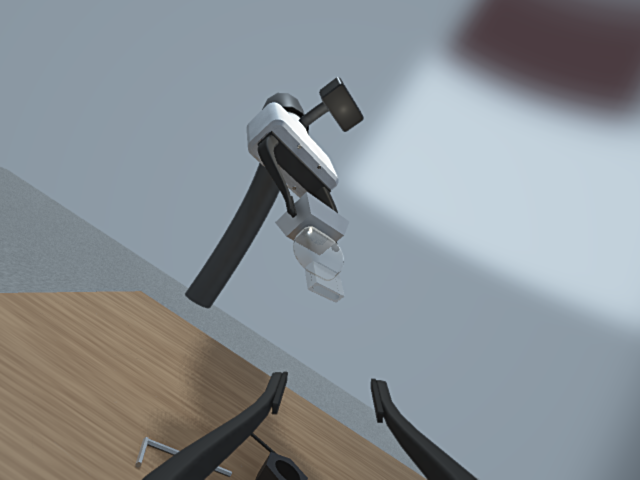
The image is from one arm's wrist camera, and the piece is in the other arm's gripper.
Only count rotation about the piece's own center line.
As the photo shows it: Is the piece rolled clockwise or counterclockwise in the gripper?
counterclockwise
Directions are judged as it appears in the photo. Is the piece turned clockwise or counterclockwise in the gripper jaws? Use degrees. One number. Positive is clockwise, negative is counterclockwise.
-7
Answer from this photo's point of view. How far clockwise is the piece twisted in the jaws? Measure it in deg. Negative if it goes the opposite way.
-7
